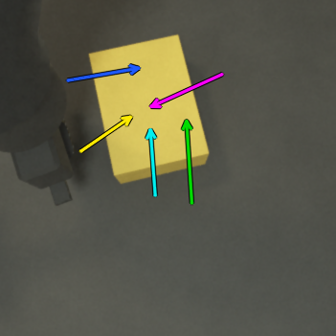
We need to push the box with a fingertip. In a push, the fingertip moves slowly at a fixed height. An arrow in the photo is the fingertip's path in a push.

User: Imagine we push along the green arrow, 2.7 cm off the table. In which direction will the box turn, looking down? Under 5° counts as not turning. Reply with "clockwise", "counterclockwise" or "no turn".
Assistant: counterclockwise
